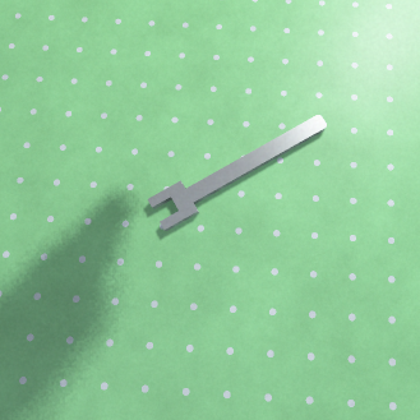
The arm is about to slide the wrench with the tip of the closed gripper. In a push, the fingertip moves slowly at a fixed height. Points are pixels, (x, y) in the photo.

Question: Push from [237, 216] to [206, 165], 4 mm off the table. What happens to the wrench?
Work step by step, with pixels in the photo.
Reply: In the photo, it goes mostly up.
The center of mass is at [234, 171].
The push's line passes left of the center of mass.
Pushing up, left of the center of mass, turns it clockwise.
Answer: It slides, and turns clockwise by about 20° (seen from above).
